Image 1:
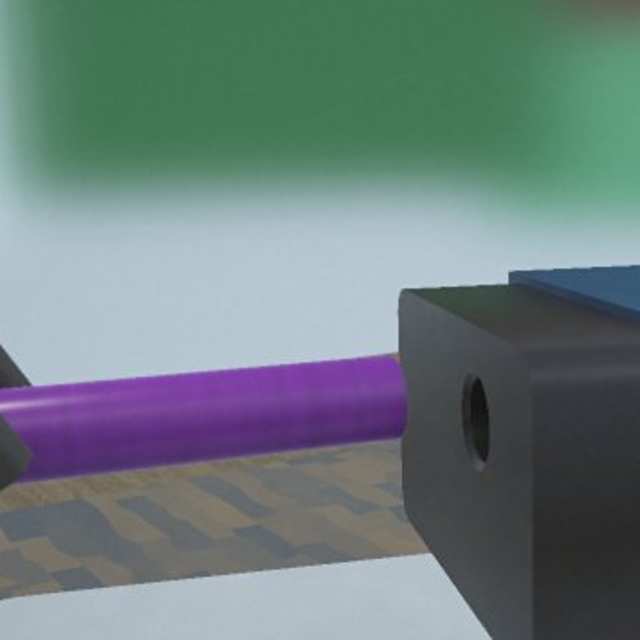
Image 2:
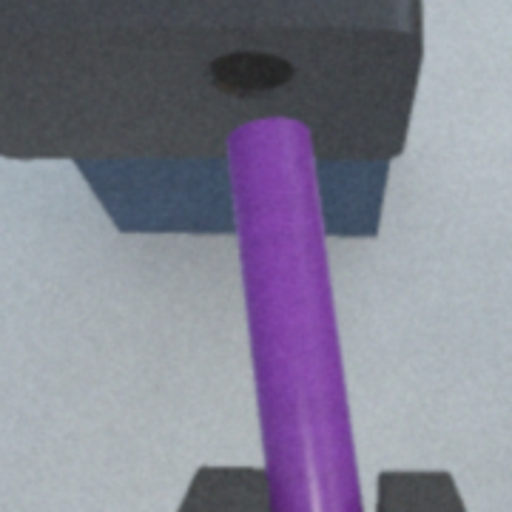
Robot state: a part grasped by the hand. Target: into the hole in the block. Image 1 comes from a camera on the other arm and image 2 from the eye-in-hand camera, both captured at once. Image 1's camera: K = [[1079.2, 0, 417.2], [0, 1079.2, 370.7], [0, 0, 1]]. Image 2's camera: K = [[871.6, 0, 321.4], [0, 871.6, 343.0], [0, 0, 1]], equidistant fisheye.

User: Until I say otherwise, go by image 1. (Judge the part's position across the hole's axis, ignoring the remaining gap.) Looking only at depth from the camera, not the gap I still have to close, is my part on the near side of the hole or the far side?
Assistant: It's on the near side.
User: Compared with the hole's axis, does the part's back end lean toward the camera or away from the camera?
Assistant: Toward
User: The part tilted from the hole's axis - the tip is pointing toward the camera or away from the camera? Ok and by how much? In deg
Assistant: Away, 9.0°
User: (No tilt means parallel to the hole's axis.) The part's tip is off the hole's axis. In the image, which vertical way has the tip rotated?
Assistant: Up
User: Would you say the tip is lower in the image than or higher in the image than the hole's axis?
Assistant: Higher
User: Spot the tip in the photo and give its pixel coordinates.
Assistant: (391, 397)
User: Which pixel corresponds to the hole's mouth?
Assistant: (475, 420)
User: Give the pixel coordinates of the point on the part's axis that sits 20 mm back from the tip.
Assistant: (249, 412)
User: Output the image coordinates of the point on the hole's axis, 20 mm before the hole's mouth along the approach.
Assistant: (338, 431)
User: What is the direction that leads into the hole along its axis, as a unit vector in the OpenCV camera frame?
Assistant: [0.97, -0.06, 0.22]
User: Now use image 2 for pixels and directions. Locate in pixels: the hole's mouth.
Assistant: (252, 76)
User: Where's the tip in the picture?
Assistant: (268, 138)
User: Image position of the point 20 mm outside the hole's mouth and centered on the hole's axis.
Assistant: (244, 198)
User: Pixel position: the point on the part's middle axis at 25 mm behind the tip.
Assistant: (290, 309)
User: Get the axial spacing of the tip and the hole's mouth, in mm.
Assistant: 12.9 mm
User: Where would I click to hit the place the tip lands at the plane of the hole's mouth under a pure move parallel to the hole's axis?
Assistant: (272, 59)
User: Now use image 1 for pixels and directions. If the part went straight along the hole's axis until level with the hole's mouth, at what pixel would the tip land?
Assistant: (481, 390)
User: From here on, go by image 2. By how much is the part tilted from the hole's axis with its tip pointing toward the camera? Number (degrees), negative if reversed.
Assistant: -1.2
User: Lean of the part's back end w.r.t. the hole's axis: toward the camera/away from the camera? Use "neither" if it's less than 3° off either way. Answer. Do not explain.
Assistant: neither
